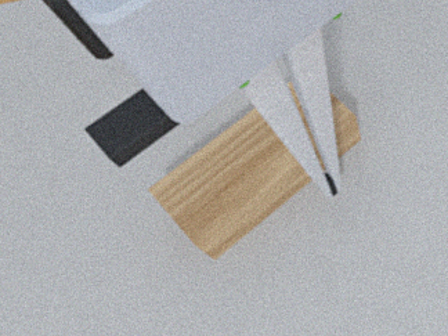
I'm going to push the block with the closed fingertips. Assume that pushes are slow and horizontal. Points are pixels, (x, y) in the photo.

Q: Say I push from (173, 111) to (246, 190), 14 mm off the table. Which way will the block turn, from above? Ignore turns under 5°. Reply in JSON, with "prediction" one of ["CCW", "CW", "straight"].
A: {"prediction": "CCW"}
